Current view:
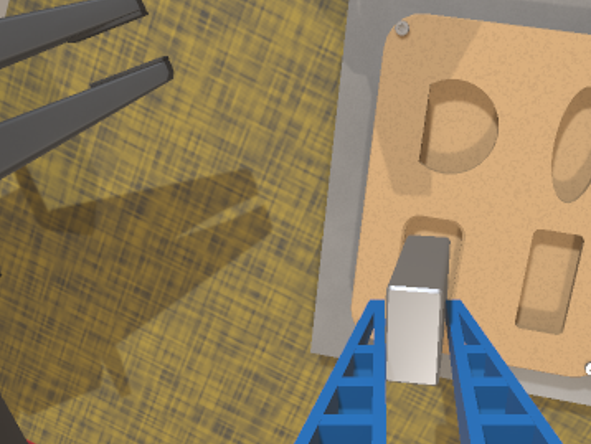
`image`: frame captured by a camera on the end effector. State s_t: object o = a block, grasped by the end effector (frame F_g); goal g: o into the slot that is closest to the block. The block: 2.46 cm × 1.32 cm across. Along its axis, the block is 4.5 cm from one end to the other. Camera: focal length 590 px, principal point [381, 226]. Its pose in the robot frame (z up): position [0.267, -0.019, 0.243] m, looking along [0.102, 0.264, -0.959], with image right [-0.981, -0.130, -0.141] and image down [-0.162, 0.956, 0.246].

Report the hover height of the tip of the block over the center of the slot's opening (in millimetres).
35 mm
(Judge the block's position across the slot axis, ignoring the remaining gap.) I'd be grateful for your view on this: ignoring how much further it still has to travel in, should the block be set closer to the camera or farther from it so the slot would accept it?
farther
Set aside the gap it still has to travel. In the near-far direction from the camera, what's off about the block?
It's too near the camera.
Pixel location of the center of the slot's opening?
[429, 262]
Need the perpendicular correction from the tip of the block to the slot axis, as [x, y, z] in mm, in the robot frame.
[0.3, 7.9, 0.0]
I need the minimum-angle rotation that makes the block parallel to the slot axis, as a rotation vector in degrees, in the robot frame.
[0, 0, 0]
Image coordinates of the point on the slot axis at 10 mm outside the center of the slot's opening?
[427, 271]
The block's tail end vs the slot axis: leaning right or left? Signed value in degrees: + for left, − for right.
0
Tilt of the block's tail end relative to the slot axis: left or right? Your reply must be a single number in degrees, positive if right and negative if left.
0
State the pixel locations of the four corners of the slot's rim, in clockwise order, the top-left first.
[407, 216], [464, 225], [450, 307], [395, 298]
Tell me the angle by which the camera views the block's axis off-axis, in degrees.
20°
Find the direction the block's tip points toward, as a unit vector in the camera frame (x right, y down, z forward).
[0.15, -0.25, 0.96]
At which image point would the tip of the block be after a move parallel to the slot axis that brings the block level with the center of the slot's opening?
[433, 242]
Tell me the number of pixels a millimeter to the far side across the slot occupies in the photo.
2.6
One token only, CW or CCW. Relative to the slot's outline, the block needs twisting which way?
CW
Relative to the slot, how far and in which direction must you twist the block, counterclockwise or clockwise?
Twist it 6° clockwise.
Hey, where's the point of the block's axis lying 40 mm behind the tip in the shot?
[414, 328]
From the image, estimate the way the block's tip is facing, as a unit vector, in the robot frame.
[-0.01, -0.01, -1.00]
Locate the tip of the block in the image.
[426, 273]
